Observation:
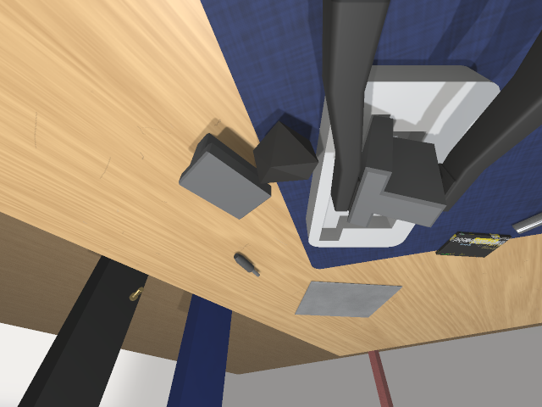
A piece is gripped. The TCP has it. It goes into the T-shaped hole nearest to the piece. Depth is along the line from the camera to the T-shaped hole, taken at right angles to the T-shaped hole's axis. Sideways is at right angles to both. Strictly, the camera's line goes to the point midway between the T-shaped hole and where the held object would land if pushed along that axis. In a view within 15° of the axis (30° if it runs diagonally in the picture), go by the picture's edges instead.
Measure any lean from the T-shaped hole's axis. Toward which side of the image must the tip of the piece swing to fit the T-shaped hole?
Left

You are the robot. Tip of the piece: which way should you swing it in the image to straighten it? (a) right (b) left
b
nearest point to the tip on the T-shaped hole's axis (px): (395, 147)

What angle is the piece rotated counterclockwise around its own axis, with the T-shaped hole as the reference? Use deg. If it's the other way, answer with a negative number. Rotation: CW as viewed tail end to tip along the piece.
0.0
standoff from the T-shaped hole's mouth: 6 mm

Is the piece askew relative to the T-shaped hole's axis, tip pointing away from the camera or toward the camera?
away

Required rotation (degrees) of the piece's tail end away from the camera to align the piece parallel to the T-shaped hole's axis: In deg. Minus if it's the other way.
14.8
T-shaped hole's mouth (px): (392, 142)
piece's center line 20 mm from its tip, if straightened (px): (410, 171)
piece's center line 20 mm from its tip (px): (395, 168)
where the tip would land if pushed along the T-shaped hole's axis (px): (392, 142)
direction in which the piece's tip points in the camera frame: [0.35, -0.66, 0.67]
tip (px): (395, 147)
